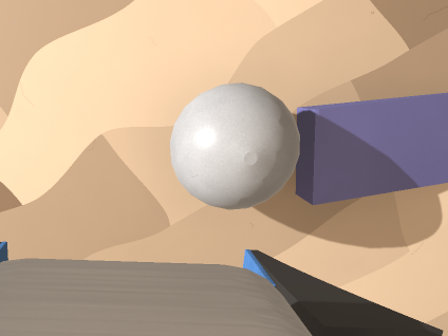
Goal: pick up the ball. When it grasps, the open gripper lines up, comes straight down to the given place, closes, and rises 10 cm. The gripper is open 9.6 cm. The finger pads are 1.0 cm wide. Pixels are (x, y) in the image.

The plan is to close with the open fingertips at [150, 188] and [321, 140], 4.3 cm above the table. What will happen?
It's held firmly, and lifts cleanly.
